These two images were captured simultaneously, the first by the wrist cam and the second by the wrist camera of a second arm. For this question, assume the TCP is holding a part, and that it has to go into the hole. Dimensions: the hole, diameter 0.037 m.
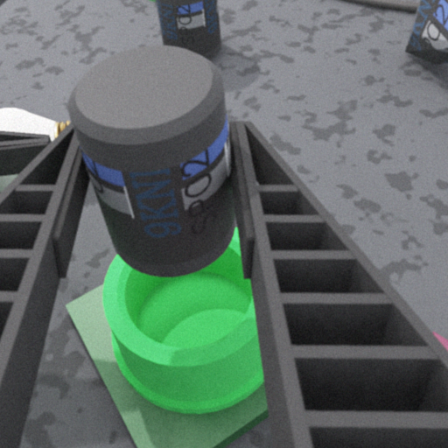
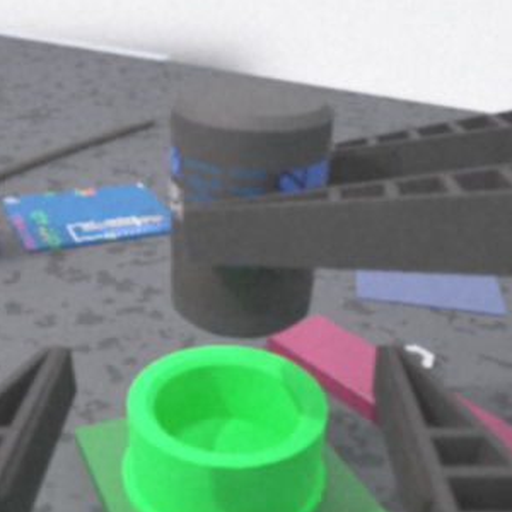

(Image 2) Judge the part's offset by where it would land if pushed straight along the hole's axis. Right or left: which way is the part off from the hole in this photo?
It's off to the right.
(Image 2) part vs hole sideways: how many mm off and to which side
1.6 mm, right
